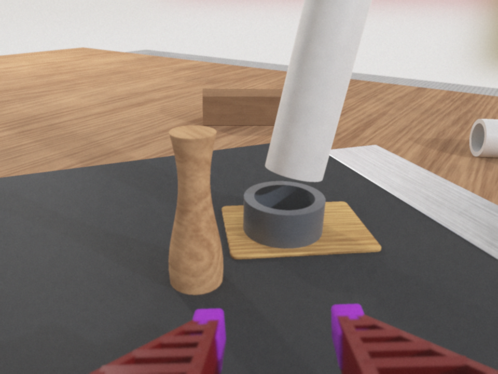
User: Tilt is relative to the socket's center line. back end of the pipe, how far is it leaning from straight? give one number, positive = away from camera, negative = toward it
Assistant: +8°
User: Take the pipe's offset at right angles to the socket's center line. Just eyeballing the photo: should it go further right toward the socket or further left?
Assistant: It should go further left.
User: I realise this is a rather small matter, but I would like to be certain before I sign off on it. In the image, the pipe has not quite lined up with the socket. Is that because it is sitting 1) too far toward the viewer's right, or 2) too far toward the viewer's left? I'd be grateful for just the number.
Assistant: 1
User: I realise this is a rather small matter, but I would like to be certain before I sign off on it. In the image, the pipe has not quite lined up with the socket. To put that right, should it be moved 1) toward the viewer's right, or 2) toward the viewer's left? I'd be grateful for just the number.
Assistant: 2
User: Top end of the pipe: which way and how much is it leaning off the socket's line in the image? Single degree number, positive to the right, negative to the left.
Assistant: 10°
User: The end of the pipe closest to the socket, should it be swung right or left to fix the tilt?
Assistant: It should be swung right.
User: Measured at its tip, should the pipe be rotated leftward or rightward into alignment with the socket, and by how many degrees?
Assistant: Rightward, 10°
